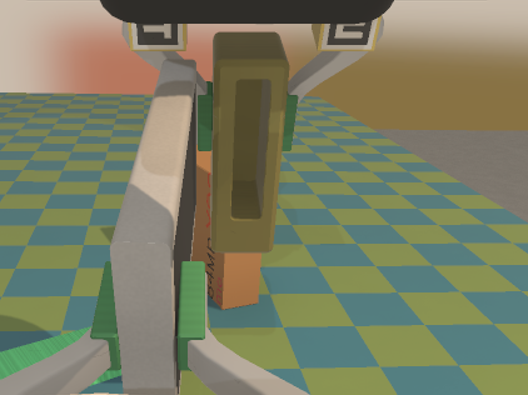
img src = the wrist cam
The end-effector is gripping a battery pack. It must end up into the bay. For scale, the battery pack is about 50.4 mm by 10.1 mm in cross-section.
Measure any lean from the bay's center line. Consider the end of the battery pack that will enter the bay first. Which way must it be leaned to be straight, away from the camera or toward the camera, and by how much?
Toward the camera, 2°

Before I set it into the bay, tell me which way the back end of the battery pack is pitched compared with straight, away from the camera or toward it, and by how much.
Toward the camera by 2°

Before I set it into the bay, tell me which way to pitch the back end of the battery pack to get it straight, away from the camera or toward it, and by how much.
Away from the camera by 2°

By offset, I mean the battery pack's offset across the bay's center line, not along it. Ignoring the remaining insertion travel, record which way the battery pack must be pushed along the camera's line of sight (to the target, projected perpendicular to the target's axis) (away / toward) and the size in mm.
Away, 8 mm

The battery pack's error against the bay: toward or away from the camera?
Toward

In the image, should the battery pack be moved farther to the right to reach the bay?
Yes

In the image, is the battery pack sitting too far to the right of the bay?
No

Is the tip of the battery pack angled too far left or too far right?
Too far right
